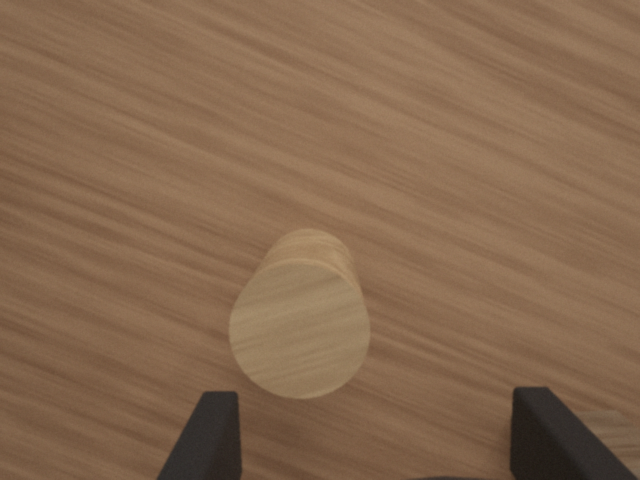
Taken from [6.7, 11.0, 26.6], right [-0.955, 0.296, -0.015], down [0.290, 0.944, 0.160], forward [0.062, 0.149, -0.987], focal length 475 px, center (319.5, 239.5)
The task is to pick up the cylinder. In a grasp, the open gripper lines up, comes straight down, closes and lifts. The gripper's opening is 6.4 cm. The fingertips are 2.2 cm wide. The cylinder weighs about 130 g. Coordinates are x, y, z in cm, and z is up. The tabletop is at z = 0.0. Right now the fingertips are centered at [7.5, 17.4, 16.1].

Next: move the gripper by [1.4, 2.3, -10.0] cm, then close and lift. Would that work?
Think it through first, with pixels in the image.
Open fingertips: [266, 362] and [407, 360]
Their height above the table: 6.1 cm
Way in: a finger hits the cylinder at [251, 374].
Answer: No.

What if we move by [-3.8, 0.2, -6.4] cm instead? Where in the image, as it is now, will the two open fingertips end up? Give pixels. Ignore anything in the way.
[371, 312] and [546, 309]

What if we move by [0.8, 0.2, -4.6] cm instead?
[244, 367] and [434, 364]
